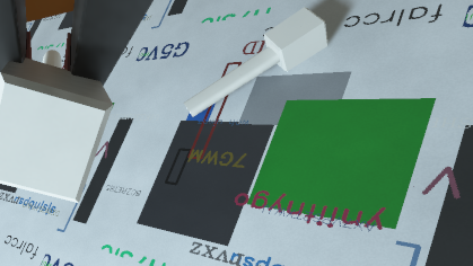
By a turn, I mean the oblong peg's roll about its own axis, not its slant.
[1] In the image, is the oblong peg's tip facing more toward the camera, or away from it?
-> Away
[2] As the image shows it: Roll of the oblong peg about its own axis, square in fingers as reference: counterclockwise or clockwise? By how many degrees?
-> Clockwise, 13 deg
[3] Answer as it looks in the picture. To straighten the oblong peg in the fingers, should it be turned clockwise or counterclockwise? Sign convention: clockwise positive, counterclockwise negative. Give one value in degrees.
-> -13
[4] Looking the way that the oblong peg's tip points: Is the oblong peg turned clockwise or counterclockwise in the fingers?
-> Clockwise
